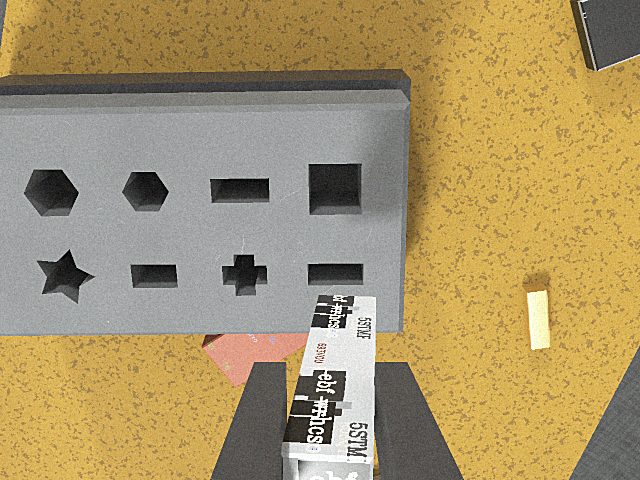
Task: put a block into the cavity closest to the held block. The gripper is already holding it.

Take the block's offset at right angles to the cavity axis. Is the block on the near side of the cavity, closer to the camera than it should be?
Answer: Yes

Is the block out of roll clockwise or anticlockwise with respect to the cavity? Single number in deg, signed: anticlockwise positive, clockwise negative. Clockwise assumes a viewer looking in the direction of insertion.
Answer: -1

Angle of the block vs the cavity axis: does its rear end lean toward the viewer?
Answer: yes

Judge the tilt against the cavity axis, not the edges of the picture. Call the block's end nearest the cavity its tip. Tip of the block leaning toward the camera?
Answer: No

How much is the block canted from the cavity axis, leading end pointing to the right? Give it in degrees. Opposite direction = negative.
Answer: 4

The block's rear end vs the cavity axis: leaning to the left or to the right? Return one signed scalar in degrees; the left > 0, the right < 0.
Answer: 4

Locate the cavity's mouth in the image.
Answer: (335, 274)

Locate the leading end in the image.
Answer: (347, 304)

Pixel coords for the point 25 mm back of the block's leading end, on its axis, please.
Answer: (342, 340)

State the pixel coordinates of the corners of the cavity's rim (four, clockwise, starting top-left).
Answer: (307, 263), (363, 263), (363, 284), (308, 285)

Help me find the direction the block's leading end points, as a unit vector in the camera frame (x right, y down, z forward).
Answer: [0.09, -0.27, 0.96]

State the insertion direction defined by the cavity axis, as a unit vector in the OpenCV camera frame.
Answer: [0.01, -0.35, 0.94]

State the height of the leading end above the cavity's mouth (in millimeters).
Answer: 29.3 mm

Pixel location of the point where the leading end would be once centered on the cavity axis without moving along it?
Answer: (337, 314)

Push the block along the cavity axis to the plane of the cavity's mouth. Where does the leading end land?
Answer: (344, 265)

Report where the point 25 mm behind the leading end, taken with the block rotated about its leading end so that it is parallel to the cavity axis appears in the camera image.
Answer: (350, 347)
